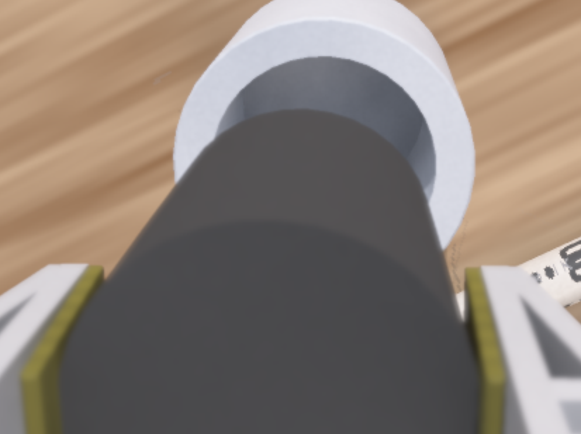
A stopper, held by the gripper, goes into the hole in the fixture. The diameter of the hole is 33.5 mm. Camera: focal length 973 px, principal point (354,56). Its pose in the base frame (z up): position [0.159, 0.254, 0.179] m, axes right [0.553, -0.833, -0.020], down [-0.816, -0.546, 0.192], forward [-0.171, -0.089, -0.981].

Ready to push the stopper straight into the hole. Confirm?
No. Swing the stopper's back end 3 deg toward the camera, pivoting on its leading end. Move the stopper 1 mm right and 1 mm away from the camera. Then slide it straight in.
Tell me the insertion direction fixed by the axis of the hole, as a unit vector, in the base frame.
[0.00, 0.00, -1.00]
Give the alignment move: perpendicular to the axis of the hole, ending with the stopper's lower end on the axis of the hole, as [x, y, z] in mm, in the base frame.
[-0.4, -1.5, 0.0]
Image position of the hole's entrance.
(323,166)
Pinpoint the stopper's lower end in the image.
(301,233)
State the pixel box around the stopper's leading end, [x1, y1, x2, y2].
[172, 109, 431, 349]
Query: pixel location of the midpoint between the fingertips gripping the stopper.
(285,329)
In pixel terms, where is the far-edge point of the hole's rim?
(304,270)
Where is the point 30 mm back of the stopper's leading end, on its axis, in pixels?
(276,374)
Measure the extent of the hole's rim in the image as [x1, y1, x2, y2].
[211, 56, 436, 271]
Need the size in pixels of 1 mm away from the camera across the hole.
6.4
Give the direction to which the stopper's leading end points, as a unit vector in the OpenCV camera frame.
[0.02, -0.24, 0.97]
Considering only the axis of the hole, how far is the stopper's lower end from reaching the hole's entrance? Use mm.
30 mm
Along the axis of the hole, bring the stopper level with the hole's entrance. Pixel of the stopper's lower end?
(316,158)
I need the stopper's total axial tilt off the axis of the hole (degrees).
3 deg
